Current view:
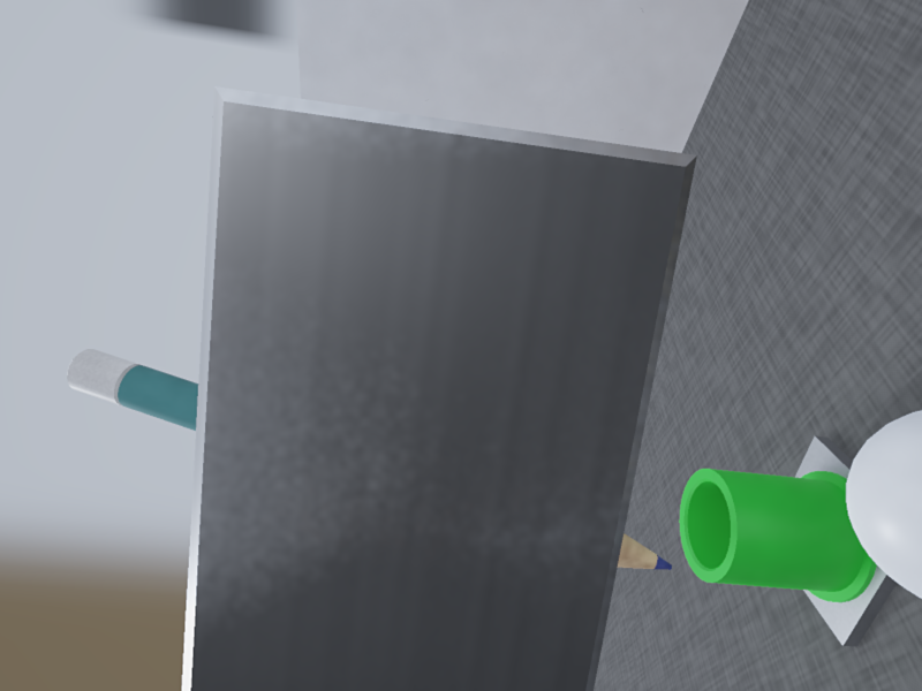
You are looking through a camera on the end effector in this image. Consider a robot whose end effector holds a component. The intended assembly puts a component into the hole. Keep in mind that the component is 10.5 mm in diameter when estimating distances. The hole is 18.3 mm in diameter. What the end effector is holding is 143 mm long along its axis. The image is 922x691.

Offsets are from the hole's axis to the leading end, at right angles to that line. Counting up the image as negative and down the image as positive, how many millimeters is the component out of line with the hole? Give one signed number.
+9.5 mm
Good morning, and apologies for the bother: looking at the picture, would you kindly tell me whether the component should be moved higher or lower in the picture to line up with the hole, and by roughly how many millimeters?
Higher, by 9.5 mm
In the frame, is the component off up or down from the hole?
down
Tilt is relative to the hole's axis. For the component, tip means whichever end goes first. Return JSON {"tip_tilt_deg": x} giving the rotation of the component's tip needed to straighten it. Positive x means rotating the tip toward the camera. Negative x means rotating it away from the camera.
{"tip_tilt_deg": -8}
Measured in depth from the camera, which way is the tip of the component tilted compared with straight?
Toward the camera
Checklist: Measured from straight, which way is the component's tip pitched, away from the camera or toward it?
The tip is pitched 8° toward the camera.
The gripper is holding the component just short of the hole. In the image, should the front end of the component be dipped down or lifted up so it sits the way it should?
up
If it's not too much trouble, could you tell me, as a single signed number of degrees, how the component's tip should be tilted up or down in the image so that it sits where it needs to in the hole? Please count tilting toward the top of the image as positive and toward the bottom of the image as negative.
+14°
